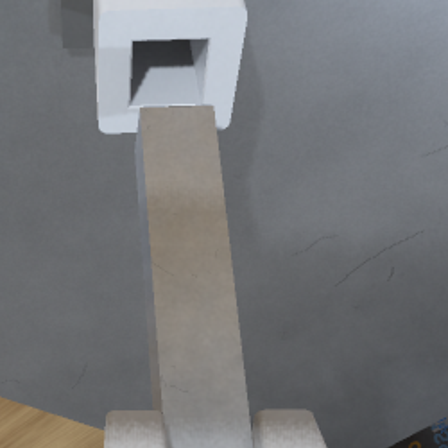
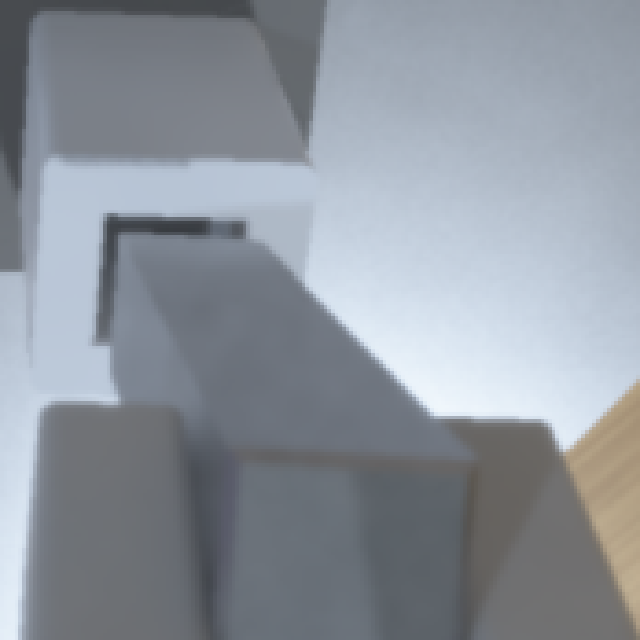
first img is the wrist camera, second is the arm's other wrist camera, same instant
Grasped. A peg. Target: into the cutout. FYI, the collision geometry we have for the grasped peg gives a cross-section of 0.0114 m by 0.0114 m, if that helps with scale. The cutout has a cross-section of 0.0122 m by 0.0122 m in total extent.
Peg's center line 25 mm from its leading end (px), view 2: [222, 369]
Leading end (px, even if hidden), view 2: [184, 305]

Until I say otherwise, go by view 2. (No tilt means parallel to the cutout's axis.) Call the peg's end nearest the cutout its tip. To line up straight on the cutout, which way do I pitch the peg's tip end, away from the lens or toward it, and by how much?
Toward the lens, 17°

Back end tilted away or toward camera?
toward
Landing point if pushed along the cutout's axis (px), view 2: [172, 252]

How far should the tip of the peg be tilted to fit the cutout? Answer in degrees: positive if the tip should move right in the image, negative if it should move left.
+4°

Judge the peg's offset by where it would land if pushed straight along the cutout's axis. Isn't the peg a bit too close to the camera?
Yes

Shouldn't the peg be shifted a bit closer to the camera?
No
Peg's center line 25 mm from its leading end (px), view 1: [185, 265]
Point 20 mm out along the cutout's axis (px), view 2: [193, 398]
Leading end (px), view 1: [172, 126]
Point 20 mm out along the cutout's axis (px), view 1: [179, 152]
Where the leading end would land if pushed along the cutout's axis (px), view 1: [167, 89]
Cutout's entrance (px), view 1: [168, 74]
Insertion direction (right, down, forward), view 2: [0.02, -0.43, 0.90]
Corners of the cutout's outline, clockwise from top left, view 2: [104, 215], [248, 221], [233, 347], [94, 341]
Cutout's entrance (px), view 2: [170, 282]
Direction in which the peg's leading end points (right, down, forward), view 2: [0.02, -0.15, 0.99]

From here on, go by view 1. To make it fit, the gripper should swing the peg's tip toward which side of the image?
Left

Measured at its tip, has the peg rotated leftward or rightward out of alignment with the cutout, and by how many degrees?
Rightward, 2°

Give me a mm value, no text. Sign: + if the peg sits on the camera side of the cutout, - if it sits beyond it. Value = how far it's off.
-2.8

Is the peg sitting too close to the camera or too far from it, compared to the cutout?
Too far

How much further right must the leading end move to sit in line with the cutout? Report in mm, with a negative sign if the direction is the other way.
0.5
